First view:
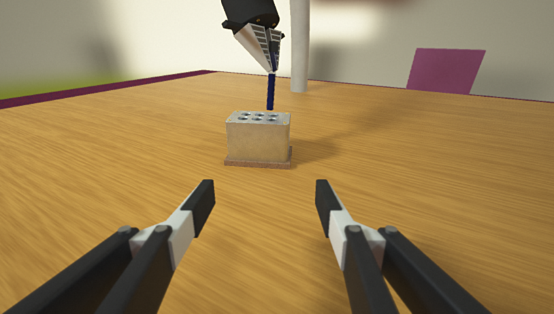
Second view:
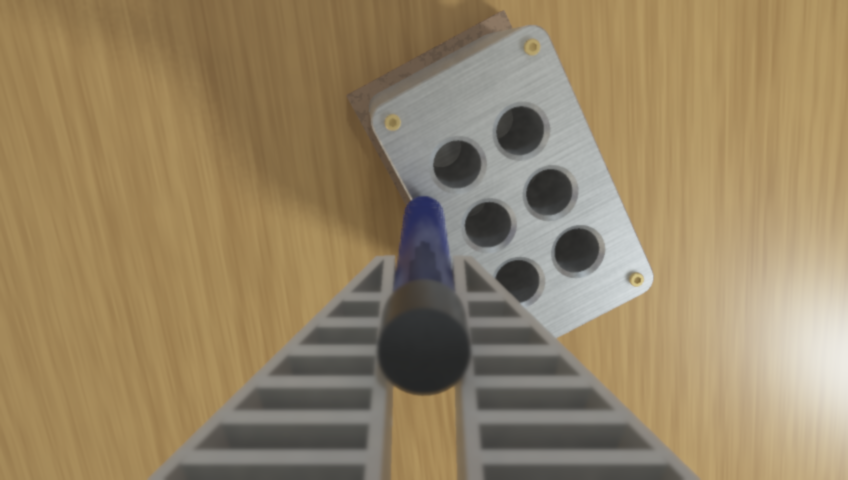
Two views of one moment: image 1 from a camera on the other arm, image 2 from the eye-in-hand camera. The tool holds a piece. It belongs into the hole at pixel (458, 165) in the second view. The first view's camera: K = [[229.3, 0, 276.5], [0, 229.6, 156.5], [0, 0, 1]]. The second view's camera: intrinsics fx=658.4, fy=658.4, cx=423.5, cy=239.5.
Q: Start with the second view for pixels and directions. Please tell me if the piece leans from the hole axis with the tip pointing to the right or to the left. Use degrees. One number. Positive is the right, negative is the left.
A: 5.3

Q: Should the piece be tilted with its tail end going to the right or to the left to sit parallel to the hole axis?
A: right

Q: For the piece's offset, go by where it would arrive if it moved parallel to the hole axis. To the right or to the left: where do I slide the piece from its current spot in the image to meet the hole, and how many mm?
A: To the right, 9.5 mm

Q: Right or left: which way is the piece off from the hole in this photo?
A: It's off to the left.

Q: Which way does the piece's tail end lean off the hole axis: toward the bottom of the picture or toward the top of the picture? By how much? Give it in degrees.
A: 0.7° up

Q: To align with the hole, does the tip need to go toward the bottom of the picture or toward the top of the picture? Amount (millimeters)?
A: 12.6 mm up
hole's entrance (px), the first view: [273, 115]
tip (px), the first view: [269, 109]
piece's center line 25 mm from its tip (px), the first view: [270, 91]
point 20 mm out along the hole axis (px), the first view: [273, 100]
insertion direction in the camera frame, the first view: [-0.01, 0.89, 0.46]
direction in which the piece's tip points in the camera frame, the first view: [-0.07, 0.91, 0.40]
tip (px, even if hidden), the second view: [423, 214]
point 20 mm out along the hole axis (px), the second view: [469, 178]
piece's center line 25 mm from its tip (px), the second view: [423, 238]
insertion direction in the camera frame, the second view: [-0.09, -0.26, 0.96]
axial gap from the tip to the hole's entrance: 3.5 mm
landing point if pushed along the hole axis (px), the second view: [422, 212]
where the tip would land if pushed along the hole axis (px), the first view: [269, 112]

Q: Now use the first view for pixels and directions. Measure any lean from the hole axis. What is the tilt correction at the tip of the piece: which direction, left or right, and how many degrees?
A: Right, 3.6°

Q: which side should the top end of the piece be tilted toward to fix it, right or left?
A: left

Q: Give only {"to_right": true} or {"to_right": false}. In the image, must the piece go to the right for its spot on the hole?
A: {"to_right": true}

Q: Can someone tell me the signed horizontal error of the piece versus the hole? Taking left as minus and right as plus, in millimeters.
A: -5.0 mm
